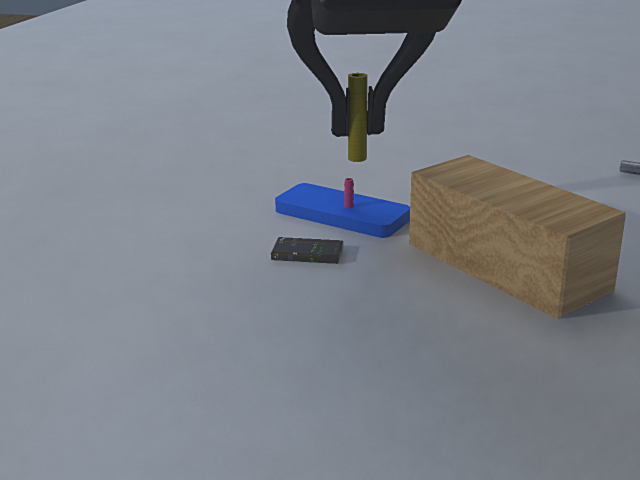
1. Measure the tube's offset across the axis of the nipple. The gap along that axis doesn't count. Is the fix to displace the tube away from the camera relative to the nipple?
Yes
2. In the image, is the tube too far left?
No
